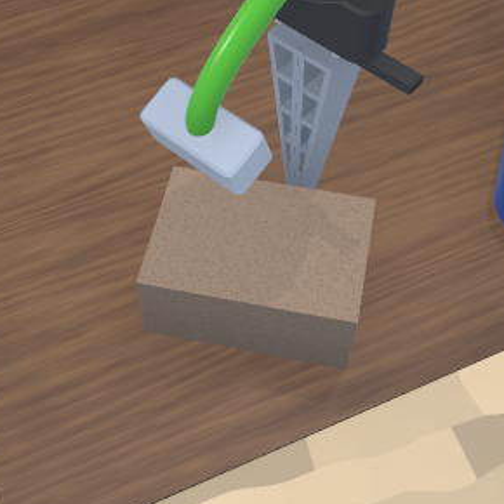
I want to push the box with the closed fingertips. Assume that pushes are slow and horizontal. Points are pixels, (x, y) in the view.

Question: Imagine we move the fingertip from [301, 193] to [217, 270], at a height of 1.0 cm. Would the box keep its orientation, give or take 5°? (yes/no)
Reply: no
